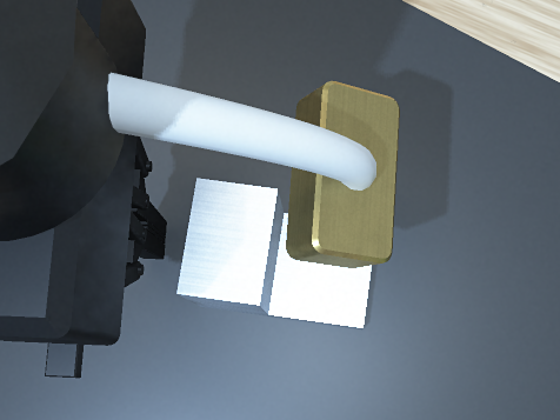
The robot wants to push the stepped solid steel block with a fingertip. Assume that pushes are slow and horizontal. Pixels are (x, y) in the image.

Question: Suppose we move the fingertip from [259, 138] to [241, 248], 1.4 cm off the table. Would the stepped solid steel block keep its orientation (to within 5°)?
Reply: No

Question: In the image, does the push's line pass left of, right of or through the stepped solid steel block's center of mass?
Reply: Left of it

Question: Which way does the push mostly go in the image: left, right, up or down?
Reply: down
